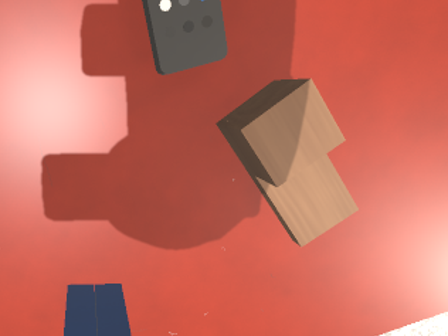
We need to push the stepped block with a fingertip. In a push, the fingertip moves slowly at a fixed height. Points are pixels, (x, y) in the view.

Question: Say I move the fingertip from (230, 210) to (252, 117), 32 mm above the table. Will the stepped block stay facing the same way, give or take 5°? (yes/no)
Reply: no
